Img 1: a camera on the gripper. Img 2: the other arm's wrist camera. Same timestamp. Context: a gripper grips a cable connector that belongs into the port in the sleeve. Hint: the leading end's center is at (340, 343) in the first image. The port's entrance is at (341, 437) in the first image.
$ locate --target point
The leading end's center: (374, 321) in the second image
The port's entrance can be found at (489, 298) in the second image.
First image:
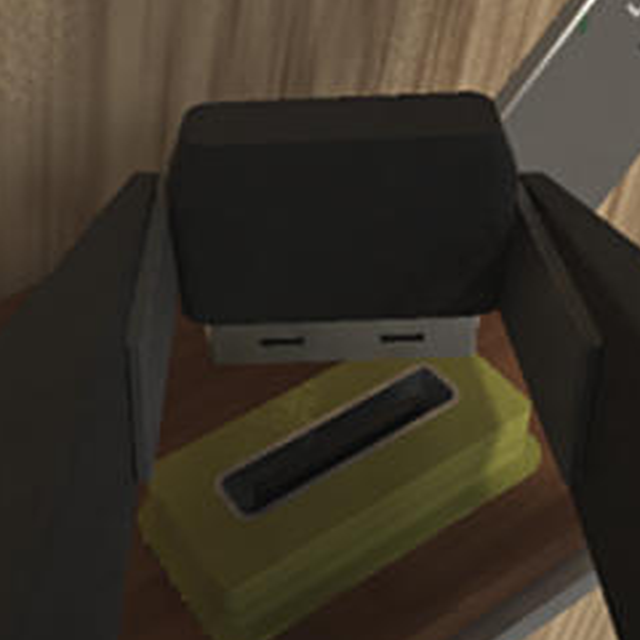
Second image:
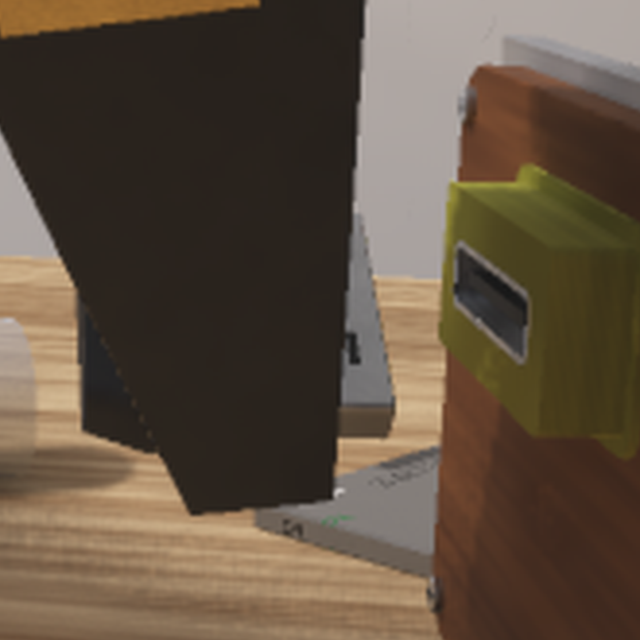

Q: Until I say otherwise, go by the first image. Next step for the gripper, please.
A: Roll the cable connector 33° anticlockwise, as seen from its back end. Shift the cable connector 3.8 mm toward the viewer. Then slide it straight in.
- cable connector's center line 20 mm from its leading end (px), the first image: (339, 206)
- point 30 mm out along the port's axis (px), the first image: (337, 240)
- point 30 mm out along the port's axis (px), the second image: (200, 295)
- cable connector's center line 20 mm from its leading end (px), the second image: (183, 316)
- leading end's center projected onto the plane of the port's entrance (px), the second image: (481, 323)
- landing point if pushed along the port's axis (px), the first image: (341, 411)
